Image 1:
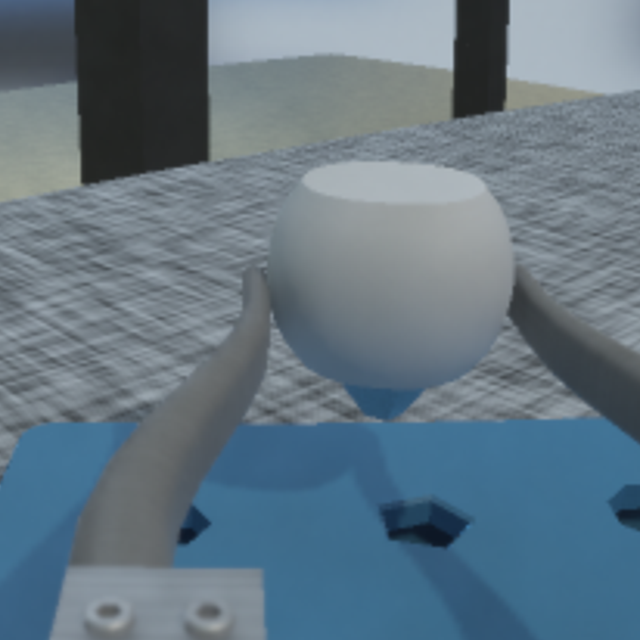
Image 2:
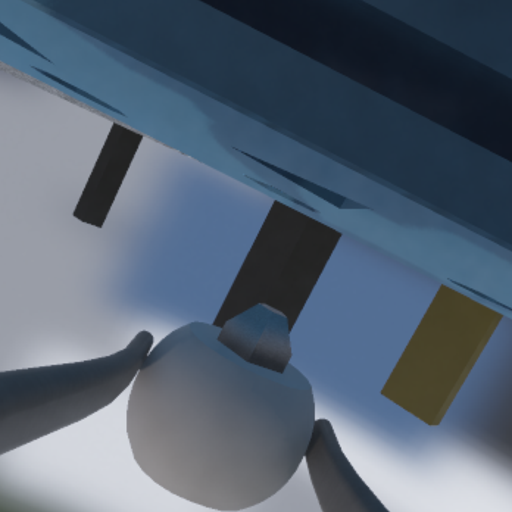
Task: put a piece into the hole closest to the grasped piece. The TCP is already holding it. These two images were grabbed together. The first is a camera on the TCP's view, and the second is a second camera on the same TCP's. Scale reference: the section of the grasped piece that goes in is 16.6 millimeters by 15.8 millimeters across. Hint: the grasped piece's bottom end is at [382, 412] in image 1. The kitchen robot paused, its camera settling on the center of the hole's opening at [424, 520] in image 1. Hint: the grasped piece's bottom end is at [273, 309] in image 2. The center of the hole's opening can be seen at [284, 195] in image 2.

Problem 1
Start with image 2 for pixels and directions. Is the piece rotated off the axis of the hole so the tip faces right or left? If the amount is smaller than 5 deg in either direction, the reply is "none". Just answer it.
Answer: none

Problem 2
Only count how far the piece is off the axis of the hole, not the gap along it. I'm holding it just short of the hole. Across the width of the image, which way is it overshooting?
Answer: To the right.

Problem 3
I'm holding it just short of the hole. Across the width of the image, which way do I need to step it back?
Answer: To the left.

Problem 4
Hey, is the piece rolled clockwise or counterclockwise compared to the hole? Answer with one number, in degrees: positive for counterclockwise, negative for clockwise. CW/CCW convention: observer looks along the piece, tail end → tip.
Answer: -12

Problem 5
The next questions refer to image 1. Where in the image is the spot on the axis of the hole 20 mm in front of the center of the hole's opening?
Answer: [432, 429]

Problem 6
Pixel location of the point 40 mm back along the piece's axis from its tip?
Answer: [393, 199]

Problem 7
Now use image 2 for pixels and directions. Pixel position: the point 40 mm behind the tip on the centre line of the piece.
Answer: [196, 457]

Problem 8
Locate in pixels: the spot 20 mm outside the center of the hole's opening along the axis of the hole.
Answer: [243, 275]

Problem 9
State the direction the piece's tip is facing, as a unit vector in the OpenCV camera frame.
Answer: [0.44, -0.88, -0.15]

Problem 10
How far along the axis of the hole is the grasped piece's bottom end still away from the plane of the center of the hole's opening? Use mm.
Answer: 24 mm

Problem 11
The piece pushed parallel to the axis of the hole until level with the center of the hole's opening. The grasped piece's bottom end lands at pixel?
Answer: [322, 214]

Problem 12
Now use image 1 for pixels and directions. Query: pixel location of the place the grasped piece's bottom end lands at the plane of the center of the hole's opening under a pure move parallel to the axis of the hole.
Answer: [375, 522]
